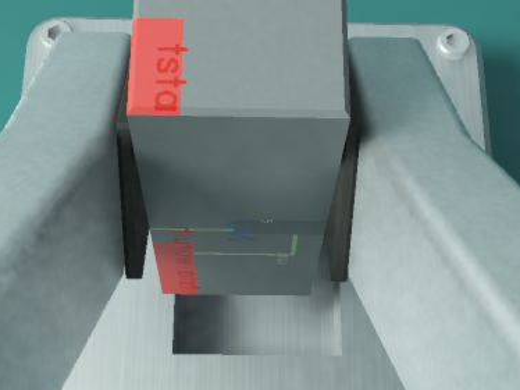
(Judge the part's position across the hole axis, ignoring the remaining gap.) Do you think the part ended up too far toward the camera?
No

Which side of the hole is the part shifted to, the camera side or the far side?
The far side, 4.5 mm.

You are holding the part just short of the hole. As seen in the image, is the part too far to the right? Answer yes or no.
No

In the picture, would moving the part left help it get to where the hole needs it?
No

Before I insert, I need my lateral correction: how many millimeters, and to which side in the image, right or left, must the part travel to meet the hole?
3.4 mm, right
